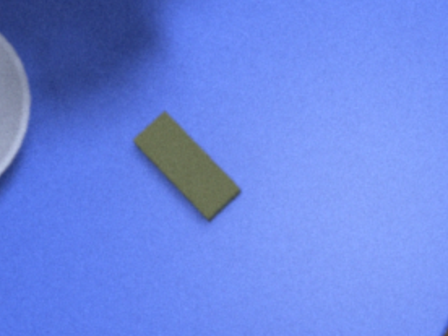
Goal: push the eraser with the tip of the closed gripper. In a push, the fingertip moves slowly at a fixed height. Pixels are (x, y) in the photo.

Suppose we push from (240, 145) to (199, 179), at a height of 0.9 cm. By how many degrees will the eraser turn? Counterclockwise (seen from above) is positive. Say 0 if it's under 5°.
-31

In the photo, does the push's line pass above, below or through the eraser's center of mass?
Below it

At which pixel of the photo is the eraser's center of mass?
(187, 166)

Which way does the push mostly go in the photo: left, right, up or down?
left
